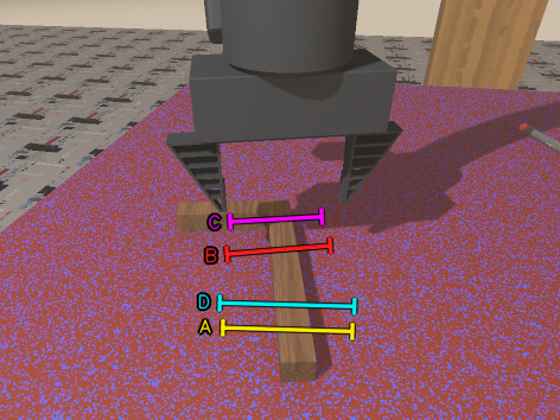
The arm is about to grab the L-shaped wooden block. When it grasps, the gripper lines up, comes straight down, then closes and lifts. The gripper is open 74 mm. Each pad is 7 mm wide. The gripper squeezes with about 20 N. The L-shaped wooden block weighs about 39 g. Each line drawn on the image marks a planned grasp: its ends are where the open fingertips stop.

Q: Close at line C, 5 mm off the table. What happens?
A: A finger hits the L-shaped wooden block on the way in.
